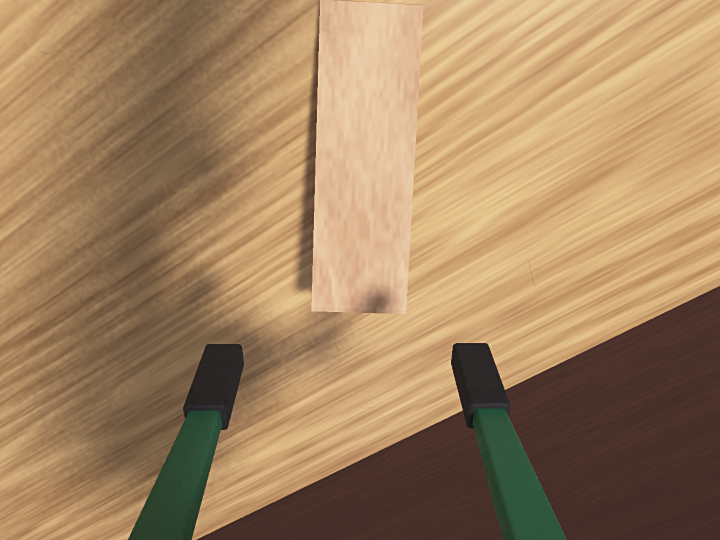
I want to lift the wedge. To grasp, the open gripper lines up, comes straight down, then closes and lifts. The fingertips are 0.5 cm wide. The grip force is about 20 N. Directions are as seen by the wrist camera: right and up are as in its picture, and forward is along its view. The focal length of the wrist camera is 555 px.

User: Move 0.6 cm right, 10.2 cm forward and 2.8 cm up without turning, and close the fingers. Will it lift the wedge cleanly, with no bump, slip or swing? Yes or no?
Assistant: Yes

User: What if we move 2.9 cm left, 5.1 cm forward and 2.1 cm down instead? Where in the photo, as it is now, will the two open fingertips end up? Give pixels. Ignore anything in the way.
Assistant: [192, 390] and [348, 389]

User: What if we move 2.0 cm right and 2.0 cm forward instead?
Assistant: [322, 344] and [505, 343]

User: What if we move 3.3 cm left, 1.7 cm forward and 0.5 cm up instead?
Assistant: [145, 330] and [333, 329]
